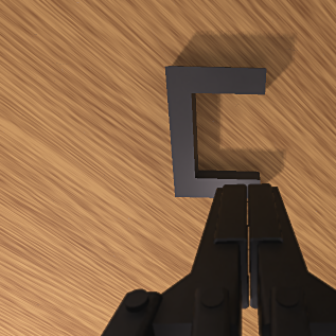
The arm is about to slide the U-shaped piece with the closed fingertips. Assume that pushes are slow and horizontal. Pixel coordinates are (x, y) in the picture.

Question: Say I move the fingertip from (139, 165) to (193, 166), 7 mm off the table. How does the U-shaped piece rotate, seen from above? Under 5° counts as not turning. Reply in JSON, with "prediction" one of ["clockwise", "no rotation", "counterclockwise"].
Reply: {"prediction": "counterclockwise"}
